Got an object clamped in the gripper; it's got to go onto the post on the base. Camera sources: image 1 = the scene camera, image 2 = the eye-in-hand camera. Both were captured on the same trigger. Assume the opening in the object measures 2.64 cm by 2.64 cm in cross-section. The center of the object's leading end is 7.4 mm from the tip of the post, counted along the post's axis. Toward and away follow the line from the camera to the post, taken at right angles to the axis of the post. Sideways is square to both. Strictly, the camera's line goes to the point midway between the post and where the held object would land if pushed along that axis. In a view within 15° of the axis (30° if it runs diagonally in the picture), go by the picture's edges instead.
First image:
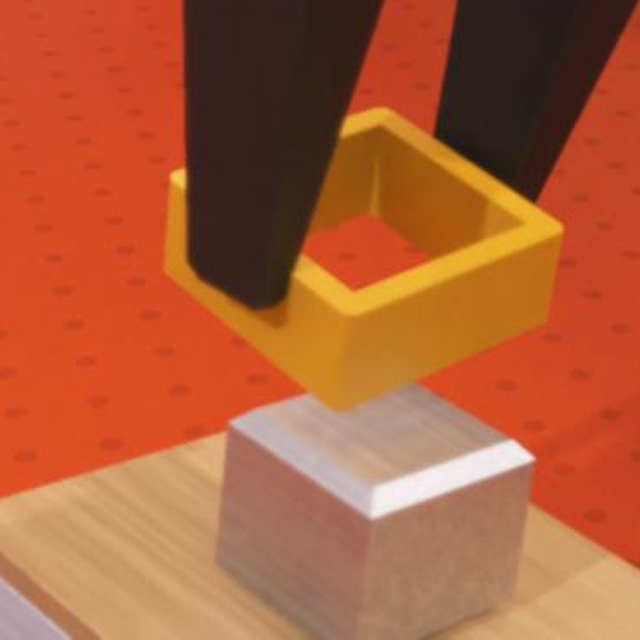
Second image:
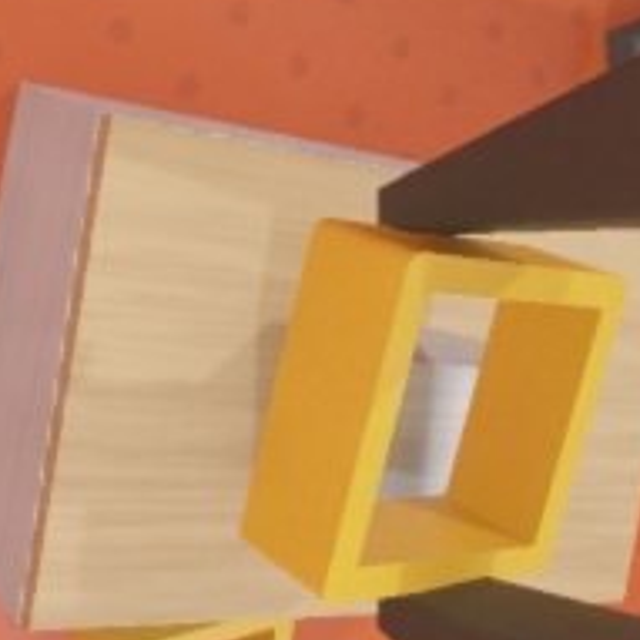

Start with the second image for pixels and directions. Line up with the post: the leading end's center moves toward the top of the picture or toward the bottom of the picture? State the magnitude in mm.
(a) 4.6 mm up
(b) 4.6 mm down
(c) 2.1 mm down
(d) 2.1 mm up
b
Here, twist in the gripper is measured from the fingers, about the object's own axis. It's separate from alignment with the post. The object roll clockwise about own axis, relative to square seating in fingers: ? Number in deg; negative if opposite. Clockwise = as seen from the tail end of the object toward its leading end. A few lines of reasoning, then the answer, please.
Across its leading end, its midline runs from (354, 530) to (432, 231)
Square in the fingers, that would run from (363, 529) to (424, 230)
So it's rolled about 4° clockwise
Answer: 4
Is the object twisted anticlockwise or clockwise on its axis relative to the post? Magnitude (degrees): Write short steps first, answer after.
Across its leading end, its midline runs from (354, 530) to (432, 231)
Matched to the post, that would run from (353, 530) to (433, 231)
So it's rolled about 1° anticlockwise
Answer: anticlockwise, 1°
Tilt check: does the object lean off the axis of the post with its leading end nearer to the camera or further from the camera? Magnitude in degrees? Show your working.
If it were straight, the object would be seen about 40° from end-on
It's seen about 50° from end-on
Its tail end leans 50 - 40 = 10° further from the camera, so its leading end points nearer to the camera
Answer: nearer, 10°
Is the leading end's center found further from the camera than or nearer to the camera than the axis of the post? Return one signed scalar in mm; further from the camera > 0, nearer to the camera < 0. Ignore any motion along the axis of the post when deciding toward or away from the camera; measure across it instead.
-18.0
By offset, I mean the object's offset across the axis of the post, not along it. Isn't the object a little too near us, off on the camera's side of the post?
Yes
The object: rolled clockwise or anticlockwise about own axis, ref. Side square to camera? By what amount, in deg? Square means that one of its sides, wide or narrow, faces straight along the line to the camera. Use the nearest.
anticlockwise, 17°
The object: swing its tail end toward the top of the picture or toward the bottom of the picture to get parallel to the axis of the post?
up
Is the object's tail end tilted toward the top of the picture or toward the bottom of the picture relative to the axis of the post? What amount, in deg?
down, 5°
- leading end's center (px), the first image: (356, 295)
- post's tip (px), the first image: (384, 424)
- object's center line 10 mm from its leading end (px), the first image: (365, 225)
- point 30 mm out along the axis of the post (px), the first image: (415, 174)
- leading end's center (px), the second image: (392, 384)
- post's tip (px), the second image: (451, 451)
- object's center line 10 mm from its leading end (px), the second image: (462, 419)
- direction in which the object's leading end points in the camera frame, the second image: [-0.59, -0.27, 0.76]
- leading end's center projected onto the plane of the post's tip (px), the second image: (352, 369)
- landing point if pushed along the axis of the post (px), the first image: (349, 351)
